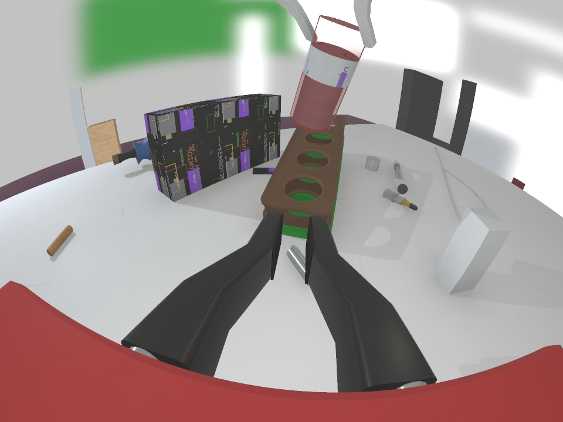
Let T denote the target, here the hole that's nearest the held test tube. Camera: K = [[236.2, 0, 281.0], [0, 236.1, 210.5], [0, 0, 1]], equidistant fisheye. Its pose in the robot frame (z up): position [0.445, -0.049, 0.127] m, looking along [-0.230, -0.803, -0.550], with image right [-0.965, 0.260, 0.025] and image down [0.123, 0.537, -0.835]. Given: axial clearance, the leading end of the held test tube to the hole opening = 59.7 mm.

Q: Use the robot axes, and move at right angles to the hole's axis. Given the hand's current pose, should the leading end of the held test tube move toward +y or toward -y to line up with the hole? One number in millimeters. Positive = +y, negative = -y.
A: -1.7
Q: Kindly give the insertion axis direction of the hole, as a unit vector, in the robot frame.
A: [-0.11, -0.19, -0.98]
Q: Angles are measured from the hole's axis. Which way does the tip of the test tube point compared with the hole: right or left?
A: Left
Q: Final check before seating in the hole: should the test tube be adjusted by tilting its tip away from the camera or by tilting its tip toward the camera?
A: It should be adjusted by tilting its tip 9° toward the camera.
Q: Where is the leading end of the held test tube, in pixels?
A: [310, 120]
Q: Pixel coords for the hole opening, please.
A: [303, 187]
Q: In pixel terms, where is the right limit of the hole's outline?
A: [322, 188]
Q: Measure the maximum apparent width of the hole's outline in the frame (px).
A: 38 px
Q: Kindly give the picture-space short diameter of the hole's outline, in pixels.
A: 24 px
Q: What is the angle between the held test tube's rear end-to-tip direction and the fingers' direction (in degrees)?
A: 41°
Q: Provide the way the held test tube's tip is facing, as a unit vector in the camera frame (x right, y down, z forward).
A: [-0.21, 0.55, 0.81]
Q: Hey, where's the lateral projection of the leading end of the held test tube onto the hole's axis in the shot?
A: [305, 120]
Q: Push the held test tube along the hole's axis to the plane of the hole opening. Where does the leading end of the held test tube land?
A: [307, 187]
